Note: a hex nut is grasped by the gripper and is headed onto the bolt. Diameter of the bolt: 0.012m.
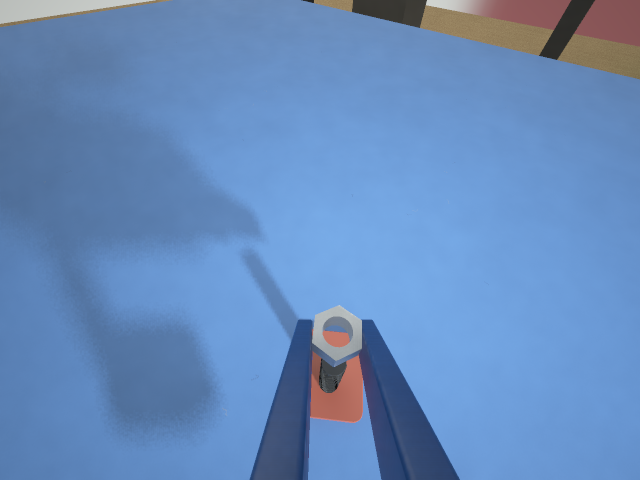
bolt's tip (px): [333, 362]
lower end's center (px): [335, 339]
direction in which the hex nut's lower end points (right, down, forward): [-0.05, 0.62, 0.79]
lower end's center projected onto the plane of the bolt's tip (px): [333, 348]
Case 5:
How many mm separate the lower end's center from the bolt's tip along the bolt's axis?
Can't tell exactly from nearly end-on: about 2 to 16 mm. A side view would settle it.
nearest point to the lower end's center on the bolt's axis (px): [336, 354]
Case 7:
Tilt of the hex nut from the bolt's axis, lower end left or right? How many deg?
left, 1.4 deg
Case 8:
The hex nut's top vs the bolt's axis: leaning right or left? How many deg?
right, 1.4 deg
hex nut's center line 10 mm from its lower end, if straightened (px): [337, 331]
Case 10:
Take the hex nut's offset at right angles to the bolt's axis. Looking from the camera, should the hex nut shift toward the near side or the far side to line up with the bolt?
Near side
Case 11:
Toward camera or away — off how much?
6 mm away from the camera.
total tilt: 1.5 deg
